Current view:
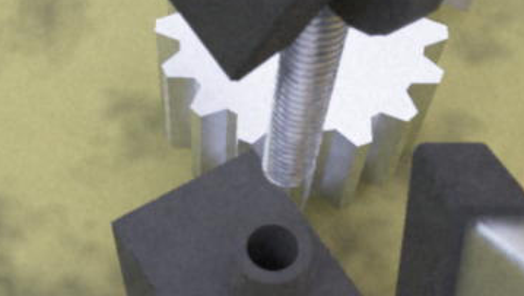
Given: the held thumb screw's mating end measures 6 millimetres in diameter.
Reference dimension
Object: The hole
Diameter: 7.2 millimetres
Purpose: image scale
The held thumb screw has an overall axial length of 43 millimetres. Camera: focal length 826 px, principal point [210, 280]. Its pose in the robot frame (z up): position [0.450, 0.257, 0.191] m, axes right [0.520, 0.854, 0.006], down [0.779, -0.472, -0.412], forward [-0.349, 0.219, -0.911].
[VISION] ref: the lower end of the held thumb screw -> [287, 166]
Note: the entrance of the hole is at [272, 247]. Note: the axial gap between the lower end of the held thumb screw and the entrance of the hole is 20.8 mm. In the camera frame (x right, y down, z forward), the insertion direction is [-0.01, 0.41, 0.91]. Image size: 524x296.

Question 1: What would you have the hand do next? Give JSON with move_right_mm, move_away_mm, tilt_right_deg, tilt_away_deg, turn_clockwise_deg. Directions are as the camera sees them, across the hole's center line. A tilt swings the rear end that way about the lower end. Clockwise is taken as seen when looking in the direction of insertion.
{"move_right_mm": -0.2, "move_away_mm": 0.1, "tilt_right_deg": -1, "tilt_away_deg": -1, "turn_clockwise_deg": 0}
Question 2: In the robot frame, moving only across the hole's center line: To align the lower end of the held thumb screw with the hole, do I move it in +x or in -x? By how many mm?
0.2 mm -x
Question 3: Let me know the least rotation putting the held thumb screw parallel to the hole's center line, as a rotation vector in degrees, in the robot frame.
[2, 0, 0]
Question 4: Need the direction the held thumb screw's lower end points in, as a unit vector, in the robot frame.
[0.01, -0.03, -1.00]
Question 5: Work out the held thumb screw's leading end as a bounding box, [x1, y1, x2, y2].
[261, 145, 312, 188]
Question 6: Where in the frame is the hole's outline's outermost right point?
[298, 251]
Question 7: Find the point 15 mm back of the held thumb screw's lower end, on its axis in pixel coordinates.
[304, 81]
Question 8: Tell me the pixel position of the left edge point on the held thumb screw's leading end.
[262, 162]
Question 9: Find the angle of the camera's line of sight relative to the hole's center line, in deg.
27
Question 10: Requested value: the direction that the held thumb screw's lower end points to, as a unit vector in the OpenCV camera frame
[-0.03, 0.43, 0.90]
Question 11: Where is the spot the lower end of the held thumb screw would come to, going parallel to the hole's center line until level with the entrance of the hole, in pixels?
[273, 248]
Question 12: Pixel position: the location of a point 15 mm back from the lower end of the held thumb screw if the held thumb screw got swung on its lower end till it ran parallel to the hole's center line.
[301, 83]
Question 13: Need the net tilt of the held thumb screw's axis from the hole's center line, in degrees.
2
